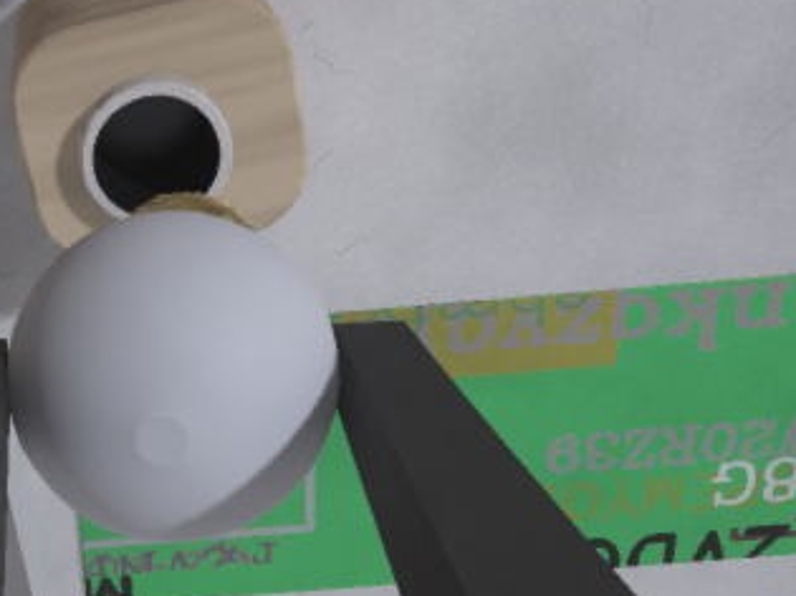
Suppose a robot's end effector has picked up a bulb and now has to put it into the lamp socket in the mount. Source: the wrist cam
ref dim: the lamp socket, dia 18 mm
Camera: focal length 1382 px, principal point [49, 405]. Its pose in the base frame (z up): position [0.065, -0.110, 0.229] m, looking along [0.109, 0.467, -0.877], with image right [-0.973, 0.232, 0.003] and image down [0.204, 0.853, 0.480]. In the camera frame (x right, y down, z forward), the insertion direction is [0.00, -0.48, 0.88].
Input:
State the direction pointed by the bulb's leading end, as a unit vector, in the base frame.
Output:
[-0.10, 0.15, -0.98]

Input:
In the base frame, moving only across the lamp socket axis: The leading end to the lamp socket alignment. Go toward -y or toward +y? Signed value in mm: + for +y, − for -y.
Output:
3.2

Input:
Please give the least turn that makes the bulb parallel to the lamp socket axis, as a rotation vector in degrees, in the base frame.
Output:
[-8, -6, 0]

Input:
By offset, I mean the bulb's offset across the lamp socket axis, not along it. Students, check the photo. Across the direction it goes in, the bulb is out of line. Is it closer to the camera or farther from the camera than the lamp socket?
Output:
Closer

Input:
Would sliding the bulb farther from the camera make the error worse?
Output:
No

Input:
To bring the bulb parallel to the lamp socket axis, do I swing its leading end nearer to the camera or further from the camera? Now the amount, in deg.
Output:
nearer, 8.6°

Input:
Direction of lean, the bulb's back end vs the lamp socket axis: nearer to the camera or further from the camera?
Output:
nearer

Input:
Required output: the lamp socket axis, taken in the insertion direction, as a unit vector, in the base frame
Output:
[0.00, 0.00, -1.00]
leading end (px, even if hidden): [187, 265]
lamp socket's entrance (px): [156, 158]
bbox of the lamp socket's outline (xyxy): [92, 95, 220, 218]
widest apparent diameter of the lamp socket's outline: 130 px
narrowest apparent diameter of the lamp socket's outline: 122 px
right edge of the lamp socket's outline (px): [219, 142]
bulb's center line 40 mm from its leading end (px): [168, 397]
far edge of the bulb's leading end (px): [200, 330]
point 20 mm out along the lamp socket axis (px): [167, 208]
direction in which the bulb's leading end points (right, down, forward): [0.13, -0.37, 0.92]
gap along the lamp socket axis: 46.2 mm
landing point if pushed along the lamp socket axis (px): [157, 135]
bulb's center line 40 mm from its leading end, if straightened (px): [229, 450]
